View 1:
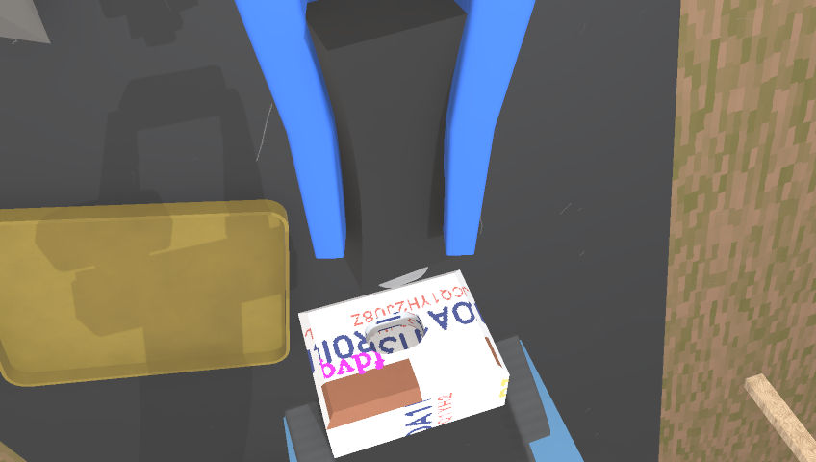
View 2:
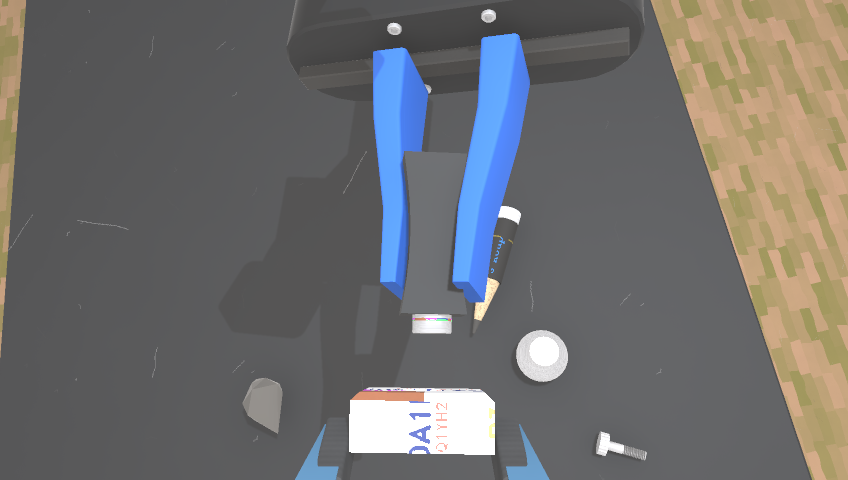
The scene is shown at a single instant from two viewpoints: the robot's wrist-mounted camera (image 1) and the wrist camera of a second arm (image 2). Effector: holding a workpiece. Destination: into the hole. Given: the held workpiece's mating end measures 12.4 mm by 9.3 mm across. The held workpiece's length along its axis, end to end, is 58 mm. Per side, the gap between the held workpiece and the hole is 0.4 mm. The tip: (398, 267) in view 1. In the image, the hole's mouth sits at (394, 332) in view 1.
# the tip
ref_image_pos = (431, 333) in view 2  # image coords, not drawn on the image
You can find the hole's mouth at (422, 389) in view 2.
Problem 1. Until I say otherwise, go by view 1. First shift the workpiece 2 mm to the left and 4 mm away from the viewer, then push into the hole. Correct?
Not yet. That move goes the wrong way. Twist the workpiece 7° clockwise, as seen from its back end. Shift the workpiece 2 mm to the left and 4 mm toward the viewer. Then slide it straight in.

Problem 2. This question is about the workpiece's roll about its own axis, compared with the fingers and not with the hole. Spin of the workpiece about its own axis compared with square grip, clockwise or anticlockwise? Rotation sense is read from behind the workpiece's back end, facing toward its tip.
anticlockwise

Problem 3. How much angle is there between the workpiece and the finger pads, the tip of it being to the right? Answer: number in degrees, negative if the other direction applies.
1
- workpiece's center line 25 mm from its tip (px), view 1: (392, 179)
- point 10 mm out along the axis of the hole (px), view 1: (392, 305)
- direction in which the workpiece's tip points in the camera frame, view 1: [0.03, 0.67, 0.74]
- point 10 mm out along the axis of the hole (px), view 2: (422, 356)
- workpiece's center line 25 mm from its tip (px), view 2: (432, 255)
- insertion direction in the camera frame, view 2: [-0.01, 0.98, -0.19]
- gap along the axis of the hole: 17 mm
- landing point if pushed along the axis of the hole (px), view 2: (431, 389)
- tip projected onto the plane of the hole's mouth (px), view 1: (401, 315)

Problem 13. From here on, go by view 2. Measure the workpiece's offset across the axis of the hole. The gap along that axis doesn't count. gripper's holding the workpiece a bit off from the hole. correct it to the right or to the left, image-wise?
to the left

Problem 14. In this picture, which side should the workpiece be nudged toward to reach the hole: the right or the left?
It should be nudged toward the left.

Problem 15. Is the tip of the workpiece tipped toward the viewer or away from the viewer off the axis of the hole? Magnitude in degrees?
0°
